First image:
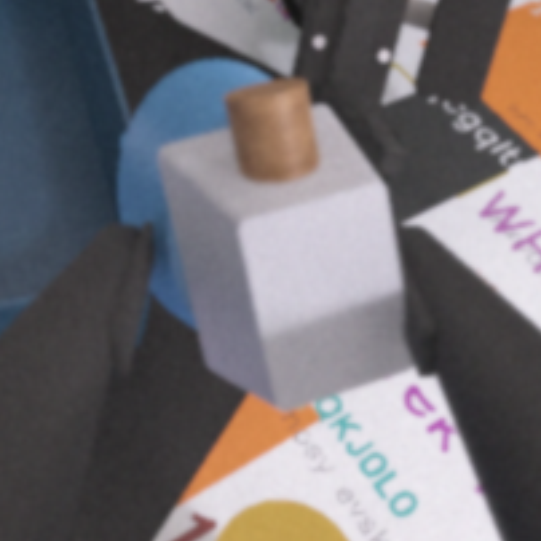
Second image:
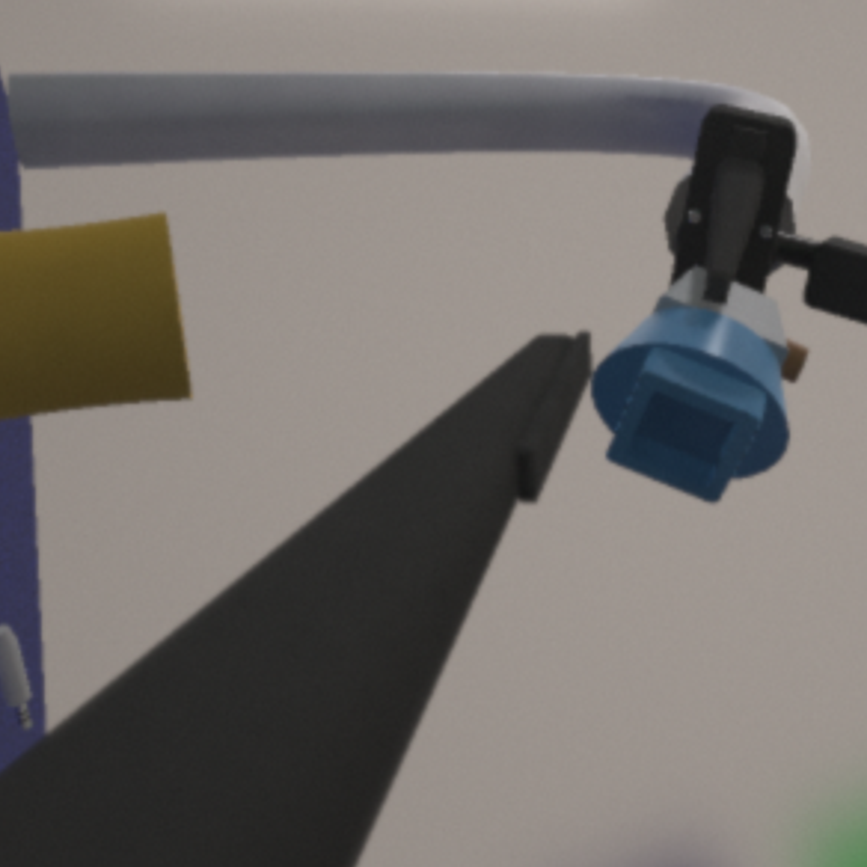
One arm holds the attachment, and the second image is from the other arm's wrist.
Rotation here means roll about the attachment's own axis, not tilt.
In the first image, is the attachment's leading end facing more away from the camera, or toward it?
Away
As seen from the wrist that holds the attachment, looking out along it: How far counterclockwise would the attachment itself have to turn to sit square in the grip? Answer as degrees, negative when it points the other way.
-12
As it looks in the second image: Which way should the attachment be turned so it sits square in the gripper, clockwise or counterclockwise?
Counterclockwise
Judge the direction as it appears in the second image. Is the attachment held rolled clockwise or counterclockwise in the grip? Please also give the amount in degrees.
Clockwise, 12°
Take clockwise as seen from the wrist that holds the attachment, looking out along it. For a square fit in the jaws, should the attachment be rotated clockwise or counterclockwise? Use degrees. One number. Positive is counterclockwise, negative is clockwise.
-12
